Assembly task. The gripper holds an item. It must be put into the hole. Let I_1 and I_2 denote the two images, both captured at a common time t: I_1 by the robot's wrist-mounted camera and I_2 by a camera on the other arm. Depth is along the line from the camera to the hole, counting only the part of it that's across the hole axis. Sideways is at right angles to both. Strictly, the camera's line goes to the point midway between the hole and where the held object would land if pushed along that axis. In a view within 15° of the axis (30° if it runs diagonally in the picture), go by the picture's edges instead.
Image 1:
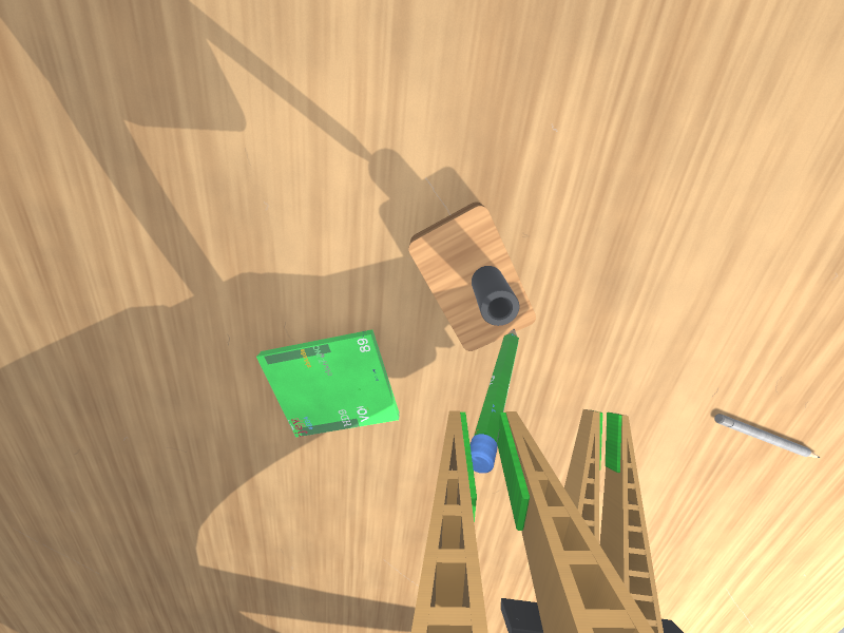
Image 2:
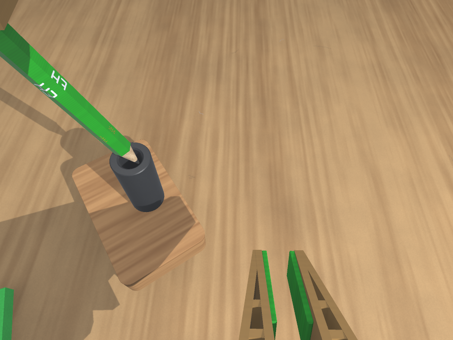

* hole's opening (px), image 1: (500, 308)
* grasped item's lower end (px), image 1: (513, 329)
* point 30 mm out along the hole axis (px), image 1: (512, 334)
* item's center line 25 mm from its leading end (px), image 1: (507, 352)
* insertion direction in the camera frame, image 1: [0.01, -0.41, 0.91]
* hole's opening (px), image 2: (130, 158)
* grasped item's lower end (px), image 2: (138, 163)
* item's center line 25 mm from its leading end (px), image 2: (104, 132)
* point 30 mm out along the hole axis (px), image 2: (112, 118)
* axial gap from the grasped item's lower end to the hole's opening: 8 mm
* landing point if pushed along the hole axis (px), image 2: (142, 171)
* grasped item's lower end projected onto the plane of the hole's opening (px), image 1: (510, 322)

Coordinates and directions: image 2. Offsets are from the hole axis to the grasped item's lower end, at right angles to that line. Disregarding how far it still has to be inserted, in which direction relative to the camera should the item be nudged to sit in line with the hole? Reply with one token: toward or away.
away

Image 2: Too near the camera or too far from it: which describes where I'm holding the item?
Too near the camera.

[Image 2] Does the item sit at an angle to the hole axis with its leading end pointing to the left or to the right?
right

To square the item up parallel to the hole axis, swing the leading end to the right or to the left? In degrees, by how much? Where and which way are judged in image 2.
left, 17°

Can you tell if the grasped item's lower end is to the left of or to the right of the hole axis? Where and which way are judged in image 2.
right

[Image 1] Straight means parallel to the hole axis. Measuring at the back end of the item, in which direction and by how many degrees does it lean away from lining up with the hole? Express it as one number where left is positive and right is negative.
+16°

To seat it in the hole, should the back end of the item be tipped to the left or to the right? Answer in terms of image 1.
right
